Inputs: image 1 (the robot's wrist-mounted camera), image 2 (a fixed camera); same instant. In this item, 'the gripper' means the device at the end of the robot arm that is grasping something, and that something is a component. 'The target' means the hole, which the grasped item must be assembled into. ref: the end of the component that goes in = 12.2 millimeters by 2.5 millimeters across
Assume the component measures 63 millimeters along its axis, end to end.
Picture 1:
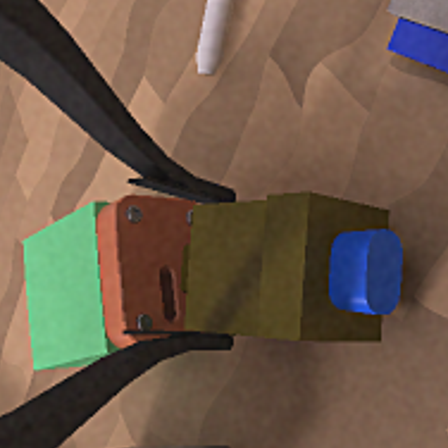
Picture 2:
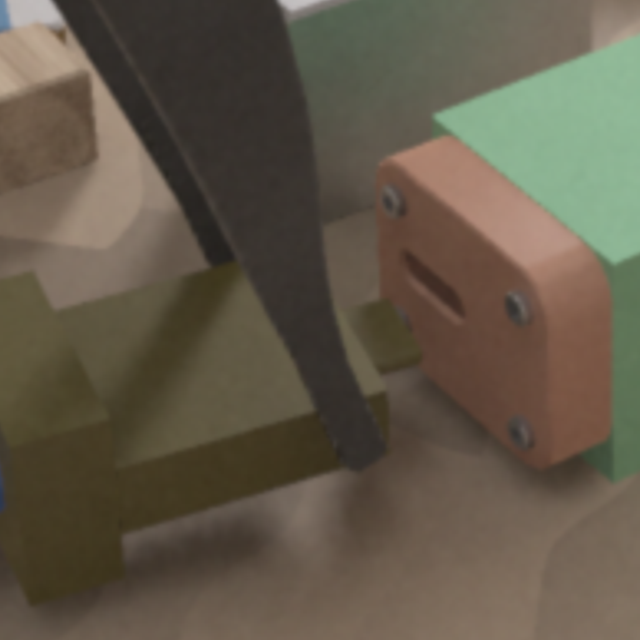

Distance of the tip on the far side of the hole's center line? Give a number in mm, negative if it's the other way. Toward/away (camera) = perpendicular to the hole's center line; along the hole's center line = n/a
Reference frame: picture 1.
1.6
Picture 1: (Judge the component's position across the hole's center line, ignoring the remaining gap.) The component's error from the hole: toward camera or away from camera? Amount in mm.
Away from camera, 1.6 mm.
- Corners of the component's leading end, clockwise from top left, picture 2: (387, 295), (422, 350), (422, 365), (388, 310)
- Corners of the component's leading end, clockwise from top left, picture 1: (183, 245), (190, 246), (187, 291), (180, 291)
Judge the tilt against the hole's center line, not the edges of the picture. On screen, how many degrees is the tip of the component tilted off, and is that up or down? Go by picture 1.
12°, up
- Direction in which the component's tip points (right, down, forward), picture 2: [0.88, -0.25, 0.40]
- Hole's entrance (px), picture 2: (431, 286)
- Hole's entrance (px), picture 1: (169, 293)
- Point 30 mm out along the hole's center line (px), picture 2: (223, 374)
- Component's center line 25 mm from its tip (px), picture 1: (252, 269)
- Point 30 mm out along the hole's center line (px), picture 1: (244, 270)
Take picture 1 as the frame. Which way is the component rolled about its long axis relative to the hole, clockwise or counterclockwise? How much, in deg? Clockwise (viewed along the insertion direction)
3° clockwise
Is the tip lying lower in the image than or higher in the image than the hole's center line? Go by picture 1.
Higher
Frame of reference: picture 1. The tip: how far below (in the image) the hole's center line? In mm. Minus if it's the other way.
-4.8
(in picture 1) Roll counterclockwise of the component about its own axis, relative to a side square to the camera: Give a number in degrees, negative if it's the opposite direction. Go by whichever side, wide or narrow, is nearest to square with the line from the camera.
-4
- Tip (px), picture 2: (405, 330)
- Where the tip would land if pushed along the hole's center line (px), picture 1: (168, 274)
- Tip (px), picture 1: (185, 268)
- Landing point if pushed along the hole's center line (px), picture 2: (454, 309)
